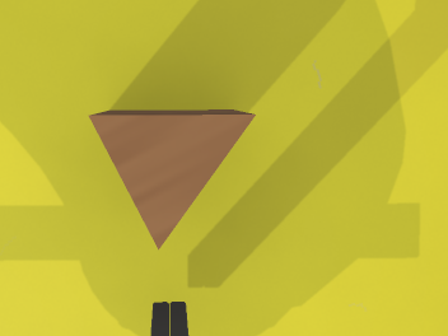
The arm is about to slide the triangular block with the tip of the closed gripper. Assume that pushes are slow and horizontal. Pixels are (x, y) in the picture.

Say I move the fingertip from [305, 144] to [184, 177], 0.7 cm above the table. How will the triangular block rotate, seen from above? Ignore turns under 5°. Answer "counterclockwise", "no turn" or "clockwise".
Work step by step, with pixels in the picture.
In the picture, it goes mostly left.
The center of mass is at [167, 150]. Projected to the push's height, it's at [167, 145].
The push's line passes below the center of mass.
Pushing left, below the center of mass, turns it clockwise.
Answer: clockwise
